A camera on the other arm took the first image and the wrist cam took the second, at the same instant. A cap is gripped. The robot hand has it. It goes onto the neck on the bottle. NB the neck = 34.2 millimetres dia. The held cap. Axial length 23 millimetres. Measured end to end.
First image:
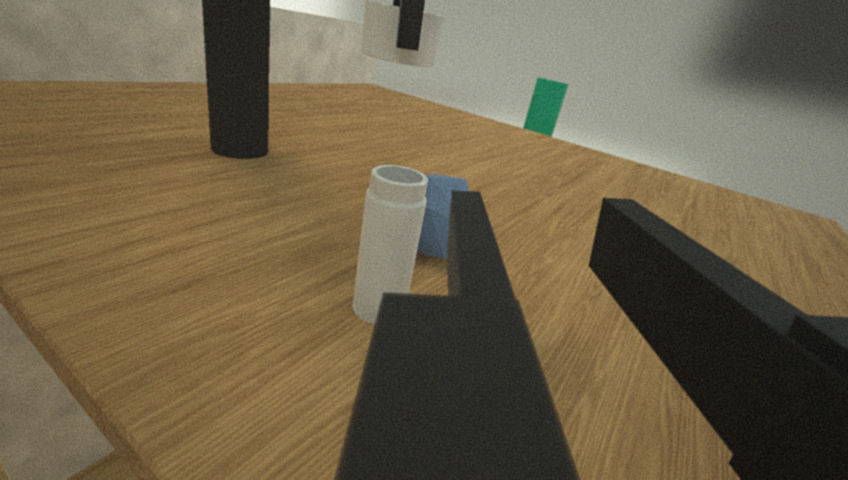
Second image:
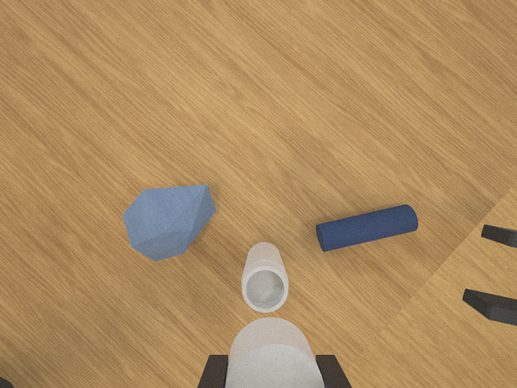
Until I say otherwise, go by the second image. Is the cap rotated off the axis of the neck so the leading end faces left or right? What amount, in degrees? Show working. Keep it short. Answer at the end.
Leading end at (270, 358)
10 mm back along its center line: (272, 372)
If it were straight, that would be at (271, 372)
The difference has a component of 1.0 px right
At about 2.3 px/mm, that's 1.0 / 2.3 = 0.4 mm
Its rear end leans asin(0.4 / 10) = 2° that way, so its leading end points left
Answer: 2 degrees left

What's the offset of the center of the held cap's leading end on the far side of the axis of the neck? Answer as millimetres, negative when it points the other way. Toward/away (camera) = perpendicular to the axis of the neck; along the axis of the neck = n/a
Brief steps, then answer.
The second image: leading end at (270, 358), neck at (265, 289)
The first image: leading end at (398, 58), neck at (400, 174)
Let g be the gap along the axis, d the offset away from the second image's camera, and s the offset to the right in the second image
s ≈ 1.1 mm
In the second image it looks 30.6 mm out along the axis: 0.33 g + 0.94 d - 0.01 s = 30.6
In the first image it looks 58.5 mm out along the axis: 0.95 g - 0.06 d - 0.31 s = 58.5
Solving: g = 62.6 mm, d = 10.6 mm
Answer: 10.6
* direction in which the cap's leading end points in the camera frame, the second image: [-0.03, 0.03, 1.00]
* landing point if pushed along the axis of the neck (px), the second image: (267, 304)
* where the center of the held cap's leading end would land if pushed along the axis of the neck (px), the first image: (382, 173)

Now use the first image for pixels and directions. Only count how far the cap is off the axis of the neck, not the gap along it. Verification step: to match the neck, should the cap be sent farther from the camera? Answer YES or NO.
YES

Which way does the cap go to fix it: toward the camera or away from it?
Away from the camera, 2.8 mm.
